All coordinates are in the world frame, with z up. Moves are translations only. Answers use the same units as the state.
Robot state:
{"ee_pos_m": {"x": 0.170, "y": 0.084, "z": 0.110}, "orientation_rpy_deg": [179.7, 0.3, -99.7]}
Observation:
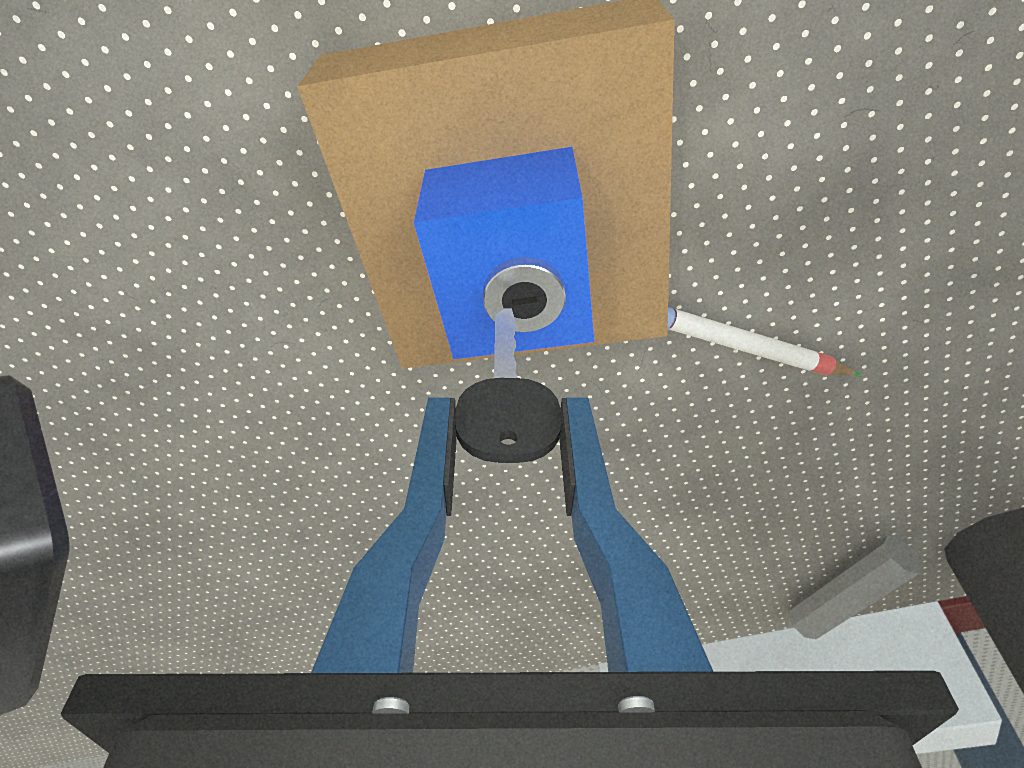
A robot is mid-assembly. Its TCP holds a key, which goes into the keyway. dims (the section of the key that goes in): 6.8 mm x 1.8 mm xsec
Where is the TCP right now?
{"x": 0.170, "y": 0.084, "z": 0.110}
